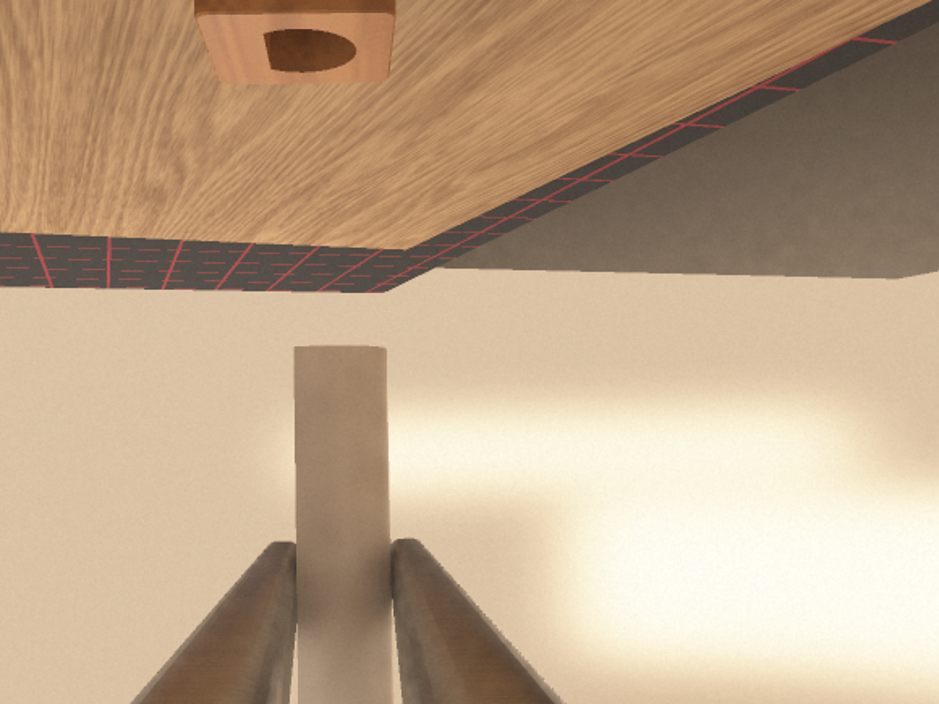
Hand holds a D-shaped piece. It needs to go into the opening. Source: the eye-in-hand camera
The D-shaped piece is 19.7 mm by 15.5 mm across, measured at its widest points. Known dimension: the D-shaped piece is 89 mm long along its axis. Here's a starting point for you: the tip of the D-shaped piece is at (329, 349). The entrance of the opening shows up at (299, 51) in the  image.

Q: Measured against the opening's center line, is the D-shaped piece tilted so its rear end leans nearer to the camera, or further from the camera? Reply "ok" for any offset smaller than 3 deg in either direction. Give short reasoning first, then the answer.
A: Tip at (329, 349)
50 mm back along its center line: (333, 649)
If it were straight, that would be at (334, 649)
The difference has a component of 0.1 px further from the camera
At about 1.39 px/mm, that's 0.1 / 1.39 = 0.1 mm
Its rear end leans asin(0.1 / 50) = 0° that way
Answer: ok

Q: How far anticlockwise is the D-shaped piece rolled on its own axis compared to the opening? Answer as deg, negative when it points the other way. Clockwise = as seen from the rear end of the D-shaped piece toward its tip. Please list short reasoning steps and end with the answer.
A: Across its tip, its midline runs from (283, 350) to (374, 349)
Matched to the opening, that would run from (283, 350) to (374, 349)
So it's rolled about 0°
Answer: 0
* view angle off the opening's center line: 68 deg
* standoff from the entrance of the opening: 52.8 mm
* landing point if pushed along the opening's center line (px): (324, 50)
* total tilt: 0 deg
